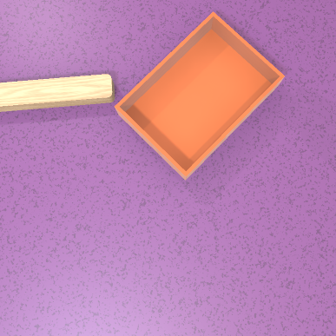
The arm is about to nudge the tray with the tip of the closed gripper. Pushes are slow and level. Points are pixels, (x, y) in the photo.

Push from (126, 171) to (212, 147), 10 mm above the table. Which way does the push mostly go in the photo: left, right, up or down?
right

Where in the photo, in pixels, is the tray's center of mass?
(199, 97)

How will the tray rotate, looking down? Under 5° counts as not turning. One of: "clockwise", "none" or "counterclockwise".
counterclockwise
